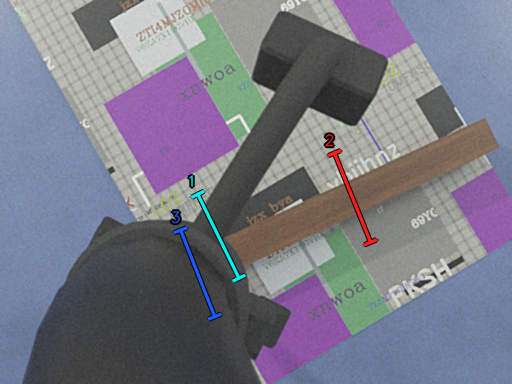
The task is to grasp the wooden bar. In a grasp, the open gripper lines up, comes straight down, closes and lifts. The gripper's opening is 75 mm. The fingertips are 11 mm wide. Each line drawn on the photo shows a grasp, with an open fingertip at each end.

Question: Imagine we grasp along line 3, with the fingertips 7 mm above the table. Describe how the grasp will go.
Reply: The fingers miss it, and close on air.

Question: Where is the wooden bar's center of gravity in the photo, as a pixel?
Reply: (346, 199)
